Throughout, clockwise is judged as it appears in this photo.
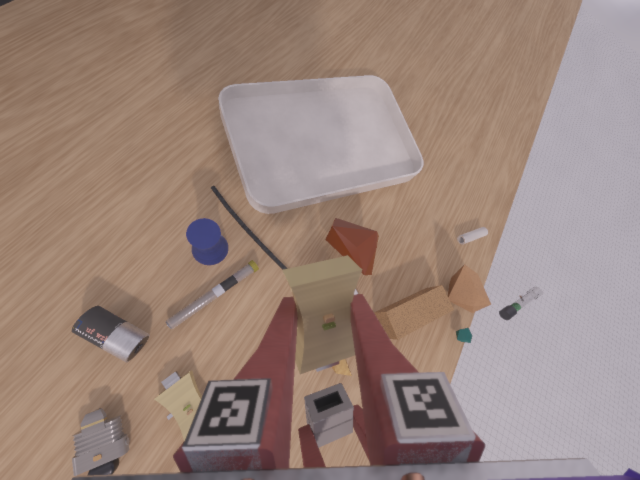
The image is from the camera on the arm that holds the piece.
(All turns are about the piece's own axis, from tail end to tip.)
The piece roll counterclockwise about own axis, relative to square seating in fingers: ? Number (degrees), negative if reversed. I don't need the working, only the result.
+20
